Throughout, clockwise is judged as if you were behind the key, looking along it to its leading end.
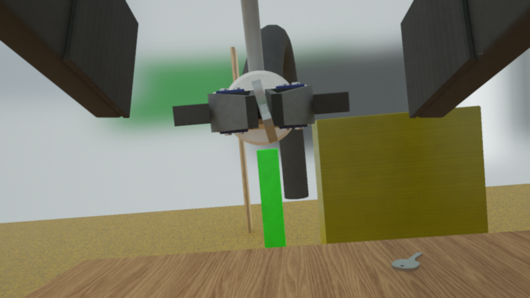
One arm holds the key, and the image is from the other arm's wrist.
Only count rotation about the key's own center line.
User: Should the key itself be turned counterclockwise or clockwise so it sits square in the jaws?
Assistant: Counterclockwise
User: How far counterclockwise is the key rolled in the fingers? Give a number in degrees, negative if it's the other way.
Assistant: -12
